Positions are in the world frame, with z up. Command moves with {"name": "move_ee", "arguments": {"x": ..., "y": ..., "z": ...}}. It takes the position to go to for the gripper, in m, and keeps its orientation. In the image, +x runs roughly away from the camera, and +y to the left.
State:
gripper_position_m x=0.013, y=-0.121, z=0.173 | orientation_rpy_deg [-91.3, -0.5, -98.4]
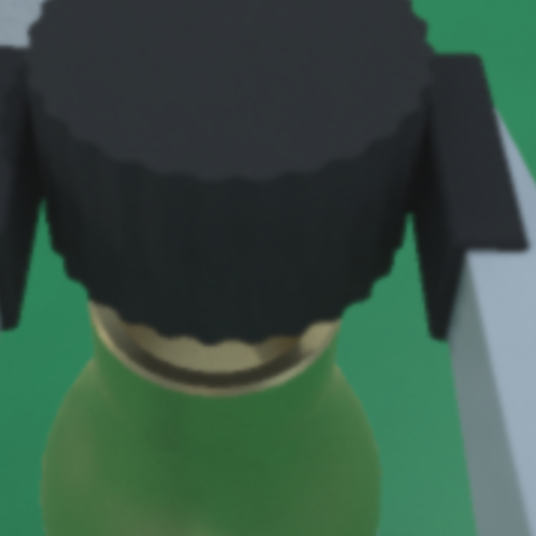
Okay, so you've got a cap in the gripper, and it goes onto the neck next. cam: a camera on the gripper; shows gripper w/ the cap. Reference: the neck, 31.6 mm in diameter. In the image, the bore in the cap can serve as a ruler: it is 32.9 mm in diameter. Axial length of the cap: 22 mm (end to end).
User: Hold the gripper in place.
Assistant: {"name": "move_ee", "arguments": {"x": 0.013, "y": -0.121, "z": 0.173}}
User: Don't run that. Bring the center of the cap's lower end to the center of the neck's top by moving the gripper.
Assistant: {"name": "move_ee", "arguments": {"x": 0.019, "y": -0.121, "z": 0.152}}
